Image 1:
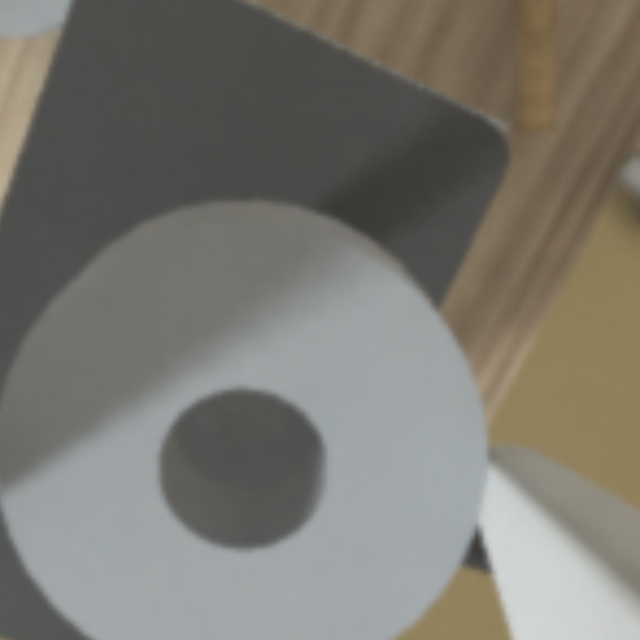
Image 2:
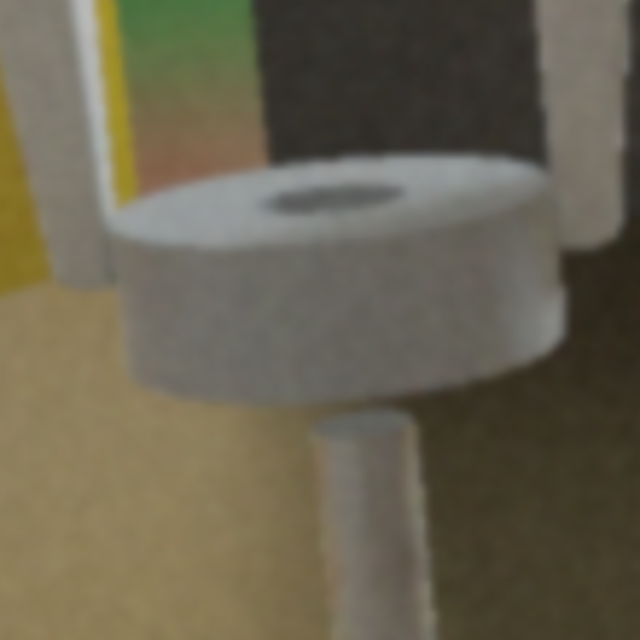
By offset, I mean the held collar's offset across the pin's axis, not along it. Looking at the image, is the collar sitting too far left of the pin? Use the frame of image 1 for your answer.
No
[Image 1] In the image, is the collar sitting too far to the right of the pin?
Yes
